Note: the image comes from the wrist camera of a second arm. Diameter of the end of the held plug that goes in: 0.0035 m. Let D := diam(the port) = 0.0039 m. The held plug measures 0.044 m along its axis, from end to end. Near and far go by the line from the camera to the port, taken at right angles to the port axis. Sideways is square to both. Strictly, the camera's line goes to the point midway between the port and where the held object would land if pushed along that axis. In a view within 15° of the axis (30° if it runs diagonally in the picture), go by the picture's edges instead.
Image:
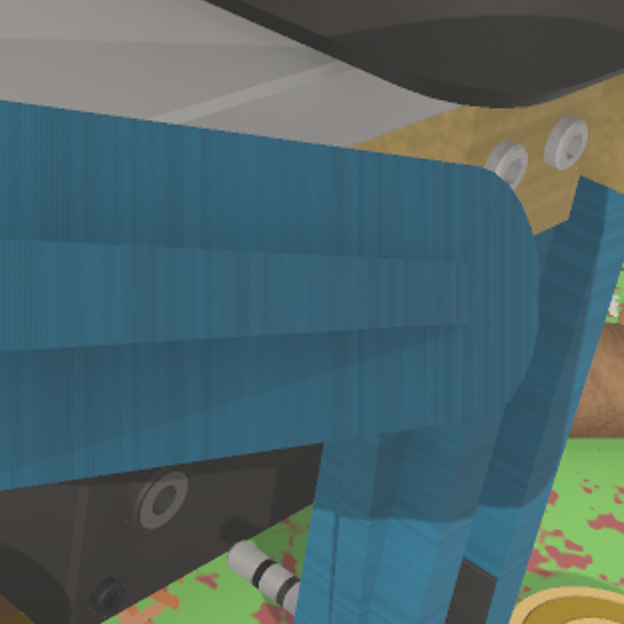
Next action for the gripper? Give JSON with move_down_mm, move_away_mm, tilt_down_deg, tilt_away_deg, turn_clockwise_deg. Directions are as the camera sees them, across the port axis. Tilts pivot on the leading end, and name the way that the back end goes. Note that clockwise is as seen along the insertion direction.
{"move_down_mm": 0.0, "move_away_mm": 0.0, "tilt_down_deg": 0, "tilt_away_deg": 0, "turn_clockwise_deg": 0}
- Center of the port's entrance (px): [164, 500]
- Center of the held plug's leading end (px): [234, 551]
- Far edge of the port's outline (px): [171, 505]
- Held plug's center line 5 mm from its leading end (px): [268, 576]
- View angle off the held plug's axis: 63°
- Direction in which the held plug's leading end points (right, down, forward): [-0.68, -0.44, 0.59]
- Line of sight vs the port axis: 60°
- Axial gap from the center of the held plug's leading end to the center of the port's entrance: 11 mm
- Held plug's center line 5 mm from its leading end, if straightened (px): [268, 576]
